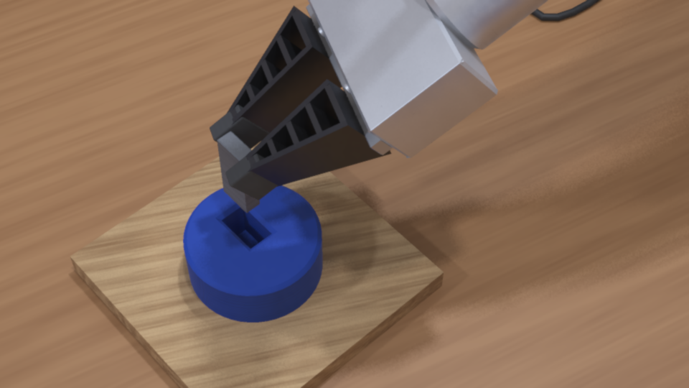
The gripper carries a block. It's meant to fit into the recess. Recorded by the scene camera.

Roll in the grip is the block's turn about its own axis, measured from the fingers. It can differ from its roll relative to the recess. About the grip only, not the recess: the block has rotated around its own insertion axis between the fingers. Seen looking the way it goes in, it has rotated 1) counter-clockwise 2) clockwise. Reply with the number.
1
